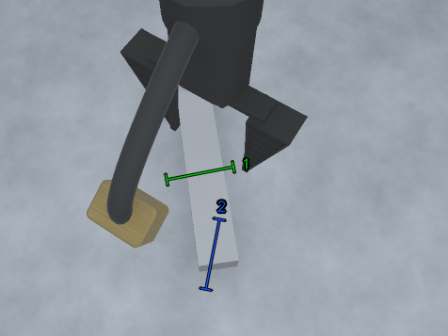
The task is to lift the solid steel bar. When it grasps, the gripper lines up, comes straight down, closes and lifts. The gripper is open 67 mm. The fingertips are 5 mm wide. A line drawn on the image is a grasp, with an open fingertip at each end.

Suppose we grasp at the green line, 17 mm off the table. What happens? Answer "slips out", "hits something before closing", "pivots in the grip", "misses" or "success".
success
